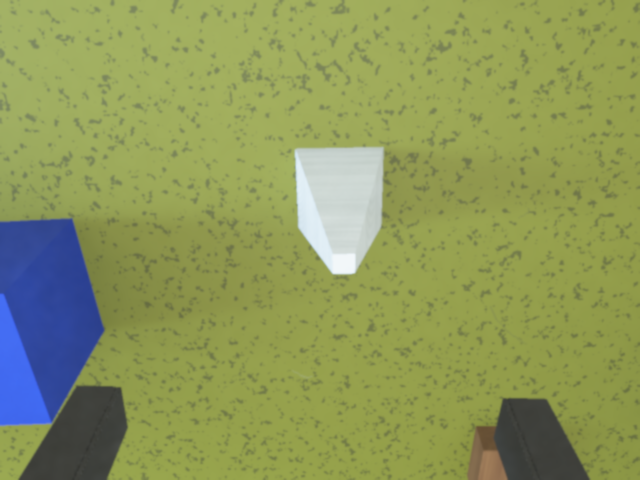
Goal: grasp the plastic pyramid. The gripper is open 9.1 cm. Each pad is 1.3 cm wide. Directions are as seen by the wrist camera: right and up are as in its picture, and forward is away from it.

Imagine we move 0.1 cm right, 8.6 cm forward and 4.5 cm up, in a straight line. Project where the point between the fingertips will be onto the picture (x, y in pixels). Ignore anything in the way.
(317, 232)

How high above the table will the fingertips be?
2.9 cm

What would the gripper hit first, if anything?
Nothing

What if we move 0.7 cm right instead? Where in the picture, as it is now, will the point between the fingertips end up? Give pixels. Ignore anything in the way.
(338, 412)

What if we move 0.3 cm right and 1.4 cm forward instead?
(322, 396)
